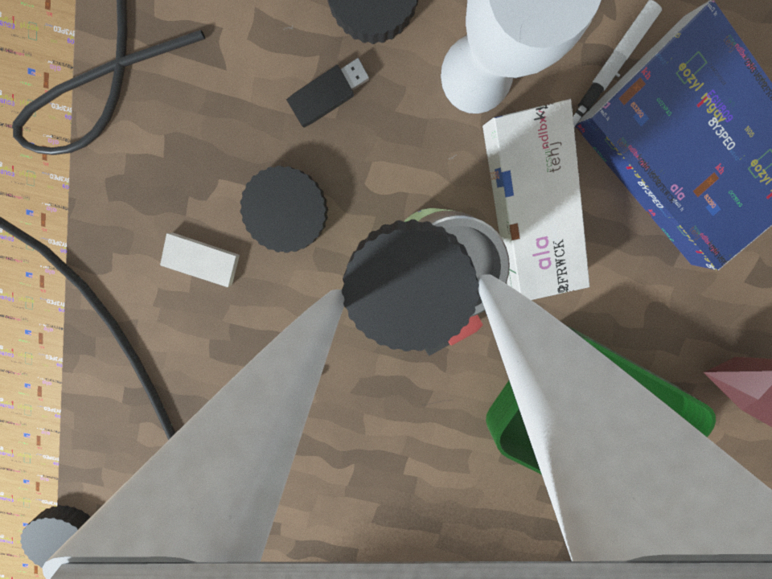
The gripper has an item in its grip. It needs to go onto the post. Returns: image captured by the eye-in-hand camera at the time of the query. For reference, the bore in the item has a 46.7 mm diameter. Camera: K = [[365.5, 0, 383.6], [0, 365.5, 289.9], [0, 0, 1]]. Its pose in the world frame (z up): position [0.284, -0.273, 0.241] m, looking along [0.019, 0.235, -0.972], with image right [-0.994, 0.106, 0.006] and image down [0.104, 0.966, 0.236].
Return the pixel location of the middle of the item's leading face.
x=409, y=281
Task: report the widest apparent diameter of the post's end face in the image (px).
103
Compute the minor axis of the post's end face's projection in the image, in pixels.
98
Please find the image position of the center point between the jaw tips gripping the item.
x=409, y=289
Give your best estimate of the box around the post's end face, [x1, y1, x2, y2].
[406, 218, 507, 318]
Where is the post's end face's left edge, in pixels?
x=406, y=269
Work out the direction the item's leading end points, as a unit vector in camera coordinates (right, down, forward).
[0.07, -0.44, 0.89]
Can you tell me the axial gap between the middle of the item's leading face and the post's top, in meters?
0.0065
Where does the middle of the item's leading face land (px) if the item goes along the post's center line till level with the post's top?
x=408, y=278
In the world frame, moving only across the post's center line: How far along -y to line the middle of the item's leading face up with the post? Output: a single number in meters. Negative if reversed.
0.0015
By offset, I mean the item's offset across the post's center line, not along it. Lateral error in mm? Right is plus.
-20.7 mm
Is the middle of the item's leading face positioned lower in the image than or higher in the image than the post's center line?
lower
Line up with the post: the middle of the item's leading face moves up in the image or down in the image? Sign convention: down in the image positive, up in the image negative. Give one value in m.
-0.0037
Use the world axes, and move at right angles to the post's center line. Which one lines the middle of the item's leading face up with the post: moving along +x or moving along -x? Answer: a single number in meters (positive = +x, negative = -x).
-0.0210
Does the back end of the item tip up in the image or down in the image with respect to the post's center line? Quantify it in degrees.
13° down
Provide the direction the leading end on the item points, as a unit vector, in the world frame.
[-0.10, -0.21, -0.97]
